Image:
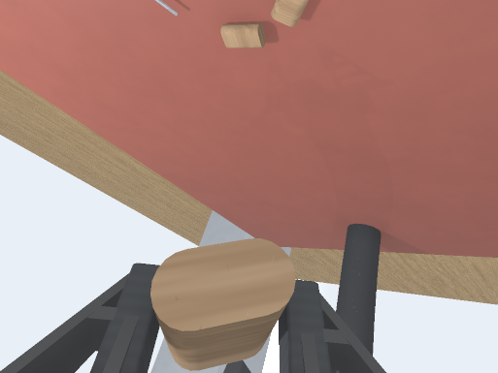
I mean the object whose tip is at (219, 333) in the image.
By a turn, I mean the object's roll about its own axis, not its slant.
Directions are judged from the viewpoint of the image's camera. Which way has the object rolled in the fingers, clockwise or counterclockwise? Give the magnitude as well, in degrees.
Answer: counterclockwise, 16 deg
